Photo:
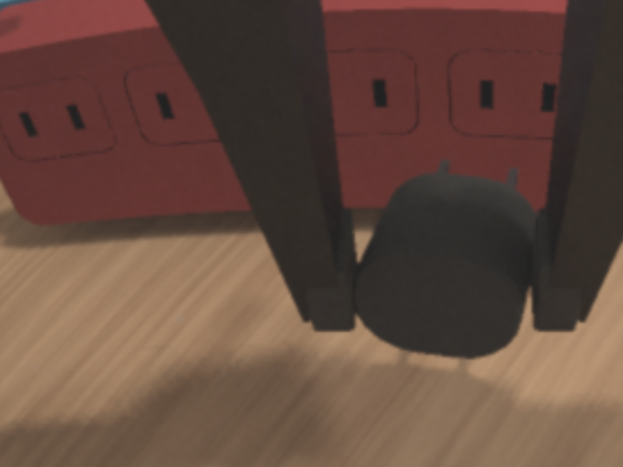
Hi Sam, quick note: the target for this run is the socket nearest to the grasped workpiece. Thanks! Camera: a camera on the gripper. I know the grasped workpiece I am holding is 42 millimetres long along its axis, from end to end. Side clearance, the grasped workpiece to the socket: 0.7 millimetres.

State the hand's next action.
Tilt the grasped workpiece's rear end 7° right and 11° to the far side, pivoting on its tip. Shift the grasped workpiece 7 mm right and 1 mm to the near side. Then slide it straight in.
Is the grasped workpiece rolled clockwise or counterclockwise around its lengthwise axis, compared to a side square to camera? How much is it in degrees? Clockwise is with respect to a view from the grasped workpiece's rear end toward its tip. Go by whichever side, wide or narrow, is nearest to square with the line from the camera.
13° counterclockwise
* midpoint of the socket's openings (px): (517, 96)
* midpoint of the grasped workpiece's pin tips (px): (479, 177)
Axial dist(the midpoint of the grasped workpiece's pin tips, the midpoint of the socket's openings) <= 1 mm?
no
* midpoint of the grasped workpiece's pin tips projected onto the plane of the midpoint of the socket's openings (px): (484, 96)
